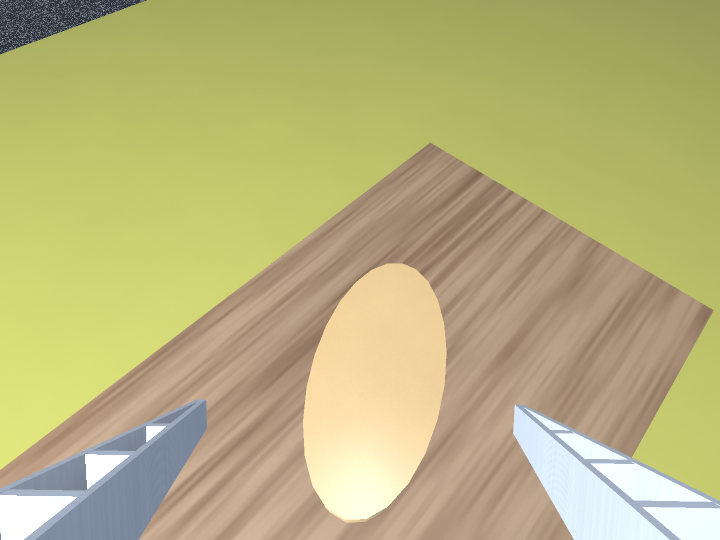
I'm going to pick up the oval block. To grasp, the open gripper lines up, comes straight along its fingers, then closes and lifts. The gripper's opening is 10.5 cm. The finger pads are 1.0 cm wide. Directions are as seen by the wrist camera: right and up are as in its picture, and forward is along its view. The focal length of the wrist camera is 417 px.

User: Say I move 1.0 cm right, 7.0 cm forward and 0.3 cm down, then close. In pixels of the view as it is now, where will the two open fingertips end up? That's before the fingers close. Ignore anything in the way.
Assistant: [277, 372] and [483, 375]

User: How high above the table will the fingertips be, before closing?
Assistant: 1.1 cm

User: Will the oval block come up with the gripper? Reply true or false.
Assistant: true

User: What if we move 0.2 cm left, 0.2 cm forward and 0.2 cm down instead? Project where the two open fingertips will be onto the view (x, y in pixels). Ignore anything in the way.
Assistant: [201, 419] and [505, 424]

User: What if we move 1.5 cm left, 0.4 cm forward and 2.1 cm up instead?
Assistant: [168, 350] and [467, 355]

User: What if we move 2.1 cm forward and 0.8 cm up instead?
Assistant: [226, 374] and [494, 379]

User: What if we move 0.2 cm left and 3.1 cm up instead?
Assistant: [202, 324] and [509, 329]
